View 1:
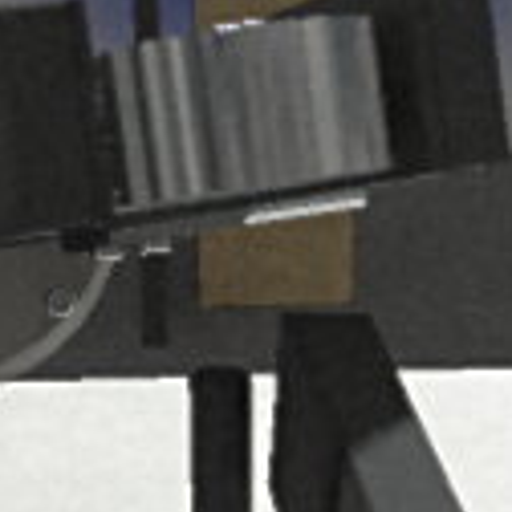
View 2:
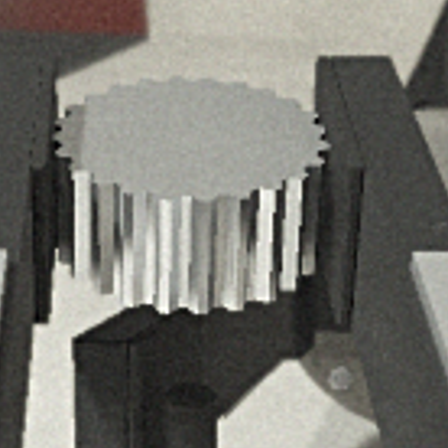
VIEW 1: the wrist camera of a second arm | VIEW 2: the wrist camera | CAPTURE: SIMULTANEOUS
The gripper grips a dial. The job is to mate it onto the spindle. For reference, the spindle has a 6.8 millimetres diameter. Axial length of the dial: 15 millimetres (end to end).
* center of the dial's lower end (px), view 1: x=224, y=194
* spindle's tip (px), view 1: x=220, y=371
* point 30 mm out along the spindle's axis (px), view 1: x=215, y=86
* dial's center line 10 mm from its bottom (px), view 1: x=210, y=95
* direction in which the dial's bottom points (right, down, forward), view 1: [0.15, 0.99, 0.08]
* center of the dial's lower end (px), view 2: x=187, y=239
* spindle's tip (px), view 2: x=189, y=391
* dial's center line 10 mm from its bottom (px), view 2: x=188, y=167
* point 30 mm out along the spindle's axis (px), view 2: x=185, y=158
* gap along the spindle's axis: 19.3 mm
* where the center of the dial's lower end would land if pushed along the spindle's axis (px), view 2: x=189, y=385
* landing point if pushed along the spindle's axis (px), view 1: x=227, y=376

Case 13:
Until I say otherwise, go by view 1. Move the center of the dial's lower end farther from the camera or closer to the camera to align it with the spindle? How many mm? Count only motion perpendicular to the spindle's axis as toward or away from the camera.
farther, 1.8 mm

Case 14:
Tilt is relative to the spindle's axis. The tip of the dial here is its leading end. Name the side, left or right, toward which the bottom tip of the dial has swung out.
right

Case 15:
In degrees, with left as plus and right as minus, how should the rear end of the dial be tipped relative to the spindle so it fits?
-7.1°

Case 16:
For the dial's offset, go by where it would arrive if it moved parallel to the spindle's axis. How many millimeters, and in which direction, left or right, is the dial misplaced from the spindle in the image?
0.8 mm, right

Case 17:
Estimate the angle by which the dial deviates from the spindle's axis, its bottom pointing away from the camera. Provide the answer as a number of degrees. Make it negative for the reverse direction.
-11.7

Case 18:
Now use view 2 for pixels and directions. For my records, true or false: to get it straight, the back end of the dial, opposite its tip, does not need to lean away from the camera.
False

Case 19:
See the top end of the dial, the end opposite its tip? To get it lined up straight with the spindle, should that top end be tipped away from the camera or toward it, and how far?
Away from the camera, 13.5 degrees.
